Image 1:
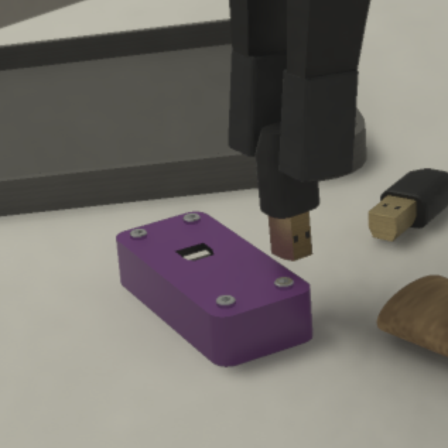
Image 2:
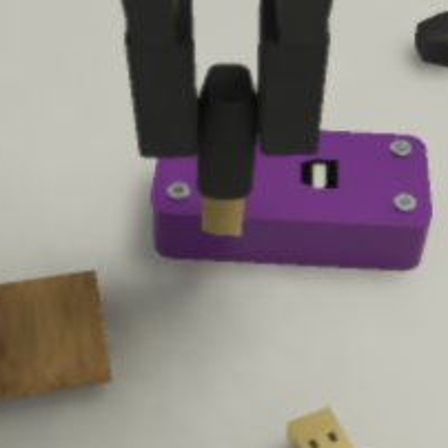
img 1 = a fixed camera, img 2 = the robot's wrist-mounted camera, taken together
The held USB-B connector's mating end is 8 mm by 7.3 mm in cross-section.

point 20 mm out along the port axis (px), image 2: [327, 94]
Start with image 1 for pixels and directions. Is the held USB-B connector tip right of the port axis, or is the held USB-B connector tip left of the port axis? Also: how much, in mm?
right, 23.6 mm
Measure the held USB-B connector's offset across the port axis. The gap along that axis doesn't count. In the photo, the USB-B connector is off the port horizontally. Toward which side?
The right side
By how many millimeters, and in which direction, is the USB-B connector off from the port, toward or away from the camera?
8.2 mm toward the camera
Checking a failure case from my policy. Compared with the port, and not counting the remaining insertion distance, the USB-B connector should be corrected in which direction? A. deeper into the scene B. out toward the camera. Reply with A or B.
A
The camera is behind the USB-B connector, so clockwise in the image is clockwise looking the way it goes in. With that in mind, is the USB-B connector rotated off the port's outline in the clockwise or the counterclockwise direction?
It's rotated off in the counterclockwise direction.
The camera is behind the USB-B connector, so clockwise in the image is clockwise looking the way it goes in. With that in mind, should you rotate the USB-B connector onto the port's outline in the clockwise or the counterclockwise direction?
Rotate it in the clockwise direction.
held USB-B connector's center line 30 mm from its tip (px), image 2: [228, 95]
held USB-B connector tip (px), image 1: [293, 254]
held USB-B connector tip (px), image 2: [221, 220]
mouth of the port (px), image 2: [319, 173]
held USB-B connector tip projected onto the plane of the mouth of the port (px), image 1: [294, 262]
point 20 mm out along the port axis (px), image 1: [190, 179]
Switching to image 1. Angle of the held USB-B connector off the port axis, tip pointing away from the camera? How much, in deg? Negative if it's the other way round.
-2.4
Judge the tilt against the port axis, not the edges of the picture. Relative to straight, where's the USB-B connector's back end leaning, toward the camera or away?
It's leaning away from the camera.
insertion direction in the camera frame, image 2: [-0.02, 0.63, 0.78]
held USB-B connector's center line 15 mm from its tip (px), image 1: [289, 196]
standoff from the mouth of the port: 2.2 mm
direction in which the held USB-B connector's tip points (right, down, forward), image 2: [-0.06, 0.62, 0.78]
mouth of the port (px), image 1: [196, 252]
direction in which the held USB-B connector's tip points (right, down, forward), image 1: [0.14, 0.94, 0.30]
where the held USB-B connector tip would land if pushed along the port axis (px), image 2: [221, 228]
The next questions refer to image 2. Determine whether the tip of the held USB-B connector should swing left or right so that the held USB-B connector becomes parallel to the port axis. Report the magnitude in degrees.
right, 2.6 degrees
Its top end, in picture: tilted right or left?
right
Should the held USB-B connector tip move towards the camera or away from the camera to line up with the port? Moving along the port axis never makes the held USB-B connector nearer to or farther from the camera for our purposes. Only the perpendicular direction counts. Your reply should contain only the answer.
away
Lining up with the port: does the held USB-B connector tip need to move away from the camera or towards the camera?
away
